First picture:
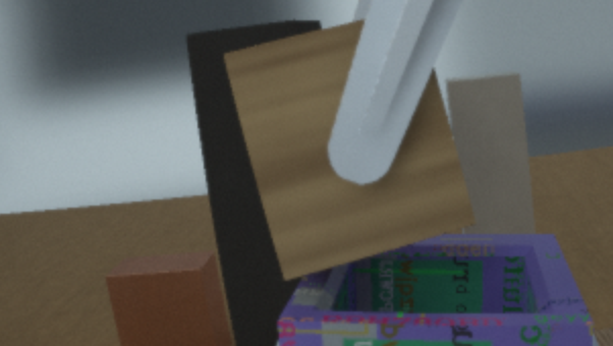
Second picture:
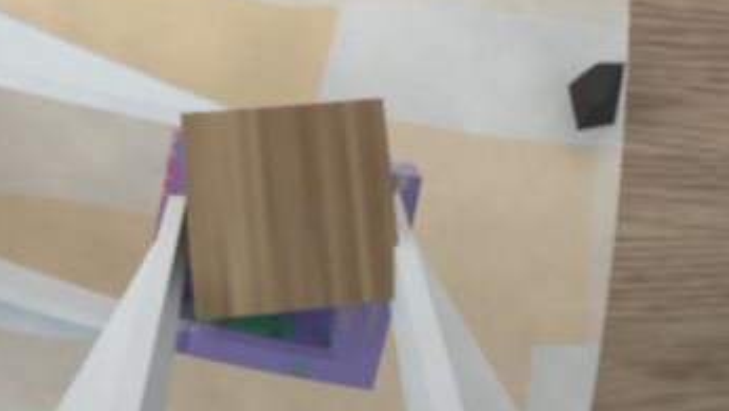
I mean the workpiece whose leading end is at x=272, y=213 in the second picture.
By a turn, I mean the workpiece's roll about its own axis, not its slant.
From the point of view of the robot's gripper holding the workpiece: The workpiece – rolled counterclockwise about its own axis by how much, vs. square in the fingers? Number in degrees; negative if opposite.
5

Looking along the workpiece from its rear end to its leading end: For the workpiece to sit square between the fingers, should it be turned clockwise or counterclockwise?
clockwise
